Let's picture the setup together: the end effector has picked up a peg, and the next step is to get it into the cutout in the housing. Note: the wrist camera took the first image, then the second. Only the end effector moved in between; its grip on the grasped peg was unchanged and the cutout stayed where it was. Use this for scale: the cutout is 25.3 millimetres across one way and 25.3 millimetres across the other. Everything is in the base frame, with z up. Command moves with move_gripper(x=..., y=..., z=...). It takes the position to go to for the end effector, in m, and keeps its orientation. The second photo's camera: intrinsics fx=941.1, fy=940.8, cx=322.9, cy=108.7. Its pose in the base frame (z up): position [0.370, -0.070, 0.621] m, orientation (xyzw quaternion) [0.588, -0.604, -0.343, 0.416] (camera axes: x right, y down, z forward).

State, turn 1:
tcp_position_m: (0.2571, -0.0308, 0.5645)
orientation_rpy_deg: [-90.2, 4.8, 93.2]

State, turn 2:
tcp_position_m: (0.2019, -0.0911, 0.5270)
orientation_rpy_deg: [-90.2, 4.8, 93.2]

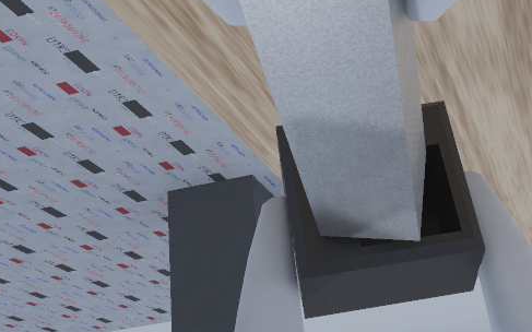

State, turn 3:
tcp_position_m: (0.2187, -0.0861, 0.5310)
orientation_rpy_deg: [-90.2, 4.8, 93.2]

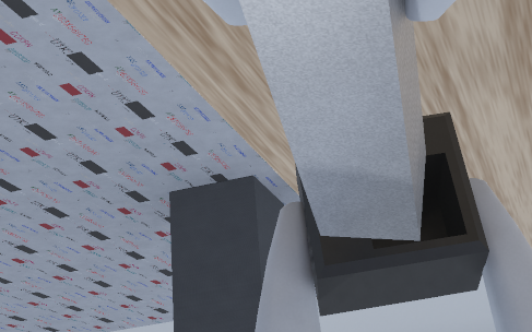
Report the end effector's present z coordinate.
0.5310
